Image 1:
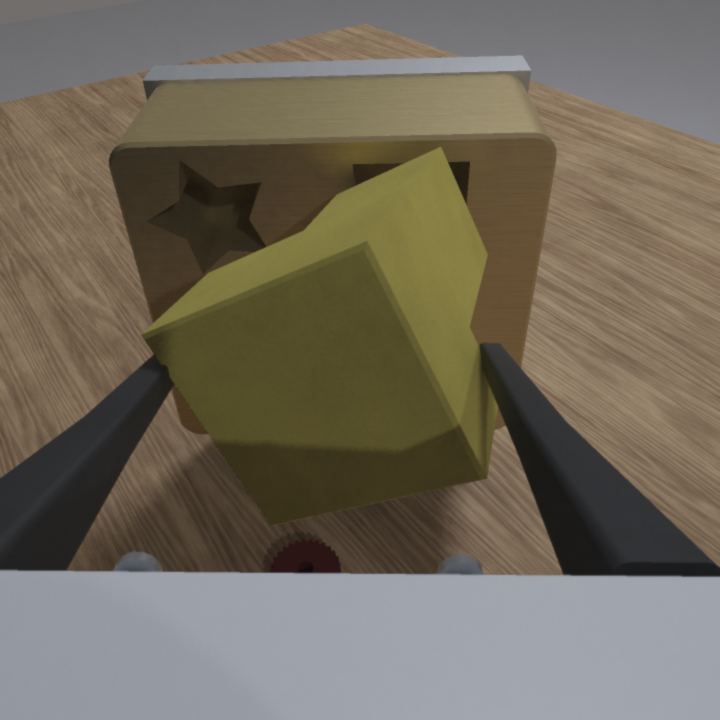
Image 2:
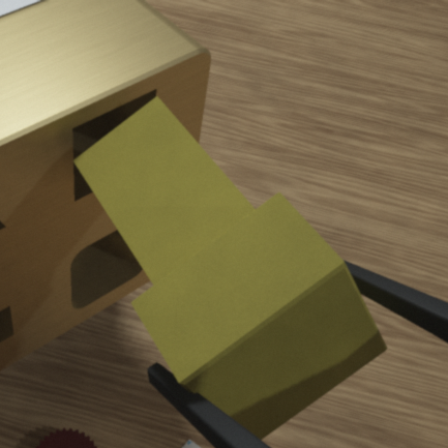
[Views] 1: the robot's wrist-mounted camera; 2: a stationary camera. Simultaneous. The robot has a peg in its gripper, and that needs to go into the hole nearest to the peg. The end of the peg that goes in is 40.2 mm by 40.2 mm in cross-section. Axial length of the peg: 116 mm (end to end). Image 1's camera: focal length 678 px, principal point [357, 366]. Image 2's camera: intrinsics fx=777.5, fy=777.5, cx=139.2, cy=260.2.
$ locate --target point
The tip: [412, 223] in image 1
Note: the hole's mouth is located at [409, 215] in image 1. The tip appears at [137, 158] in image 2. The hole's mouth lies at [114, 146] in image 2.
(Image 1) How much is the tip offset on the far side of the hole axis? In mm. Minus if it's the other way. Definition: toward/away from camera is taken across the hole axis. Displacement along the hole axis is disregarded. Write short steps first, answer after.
Image 1: tip at [412, 223], hole at [409, 215]
Image 2: tip at [137, 158], hole at [114, 146]
Let g be the gap along the axis, d the offset away from image 1's camera, and s the offset to the right in image 1
s ≈ 0.7 mm
In image 1 it looks 2.6 mm out along the axis: 0.47 g + 0.88 d = 2.6
In image 2 it looks 9.8 mm out along the axis: 0.82 g + 0.51 d + 0.25 s = 9.8
Solving: g = 14.8 mm, d = -5.0 mm
So: -5.0
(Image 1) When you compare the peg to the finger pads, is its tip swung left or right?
Right
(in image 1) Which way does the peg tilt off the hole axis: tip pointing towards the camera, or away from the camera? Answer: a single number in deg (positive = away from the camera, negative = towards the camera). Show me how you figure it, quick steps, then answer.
Tip at [412, 223]
50 mm back along its center line: [380, 281]
If it were straight, that would be at [421, 306]
The difference has a component of 25.6 px towards the camera
At about 2.83 px/mm, that's 25.6 / 2.83 = 9.0 mm
Its back end leans asin(9.0 / 50) = 10° that way, so its tip points away from the camera
So: 10
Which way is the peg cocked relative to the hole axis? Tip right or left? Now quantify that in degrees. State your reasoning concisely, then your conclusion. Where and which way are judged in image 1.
Tip at [412, 223]
50 mm back along its center line: [380, 281]
If it were straight, that would be at [421, 306]
The difference has a component of 37.8 px left
At about 3.43 px/mm, that's 37.8 / 3.43 = 11.0 mm
Its back end leans asin(11.0 / 50) = 13° that way, so its tip points right
So: 13 degrees right
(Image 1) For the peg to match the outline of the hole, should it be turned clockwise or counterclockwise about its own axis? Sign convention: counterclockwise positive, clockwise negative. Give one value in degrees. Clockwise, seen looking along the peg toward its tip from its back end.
-27
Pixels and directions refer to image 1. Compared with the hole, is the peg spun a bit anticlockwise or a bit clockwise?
anticlockwise
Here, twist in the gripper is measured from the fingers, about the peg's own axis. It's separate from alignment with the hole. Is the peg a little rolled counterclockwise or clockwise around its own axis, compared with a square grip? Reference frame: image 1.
Counterclockwise
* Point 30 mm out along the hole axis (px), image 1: [414, 258]
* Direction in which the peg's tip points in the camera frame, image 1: [0.25, -0.51, 0.82]
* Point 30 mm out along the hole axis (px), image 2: [160, 189]
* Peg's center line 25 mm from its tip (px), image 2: [164, 193]
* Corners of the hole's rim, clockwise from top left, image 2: [72, 128], [156, 88], [150, 162], [74, 201]
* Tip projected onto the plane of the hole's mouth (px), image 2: [115, 137]
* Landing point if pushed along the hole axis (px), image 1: [410, 203]
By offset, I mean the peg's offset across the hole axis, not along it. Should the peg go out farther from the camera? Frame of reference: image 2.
Yes
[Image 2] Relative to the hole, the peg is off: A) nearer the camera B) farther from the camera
A
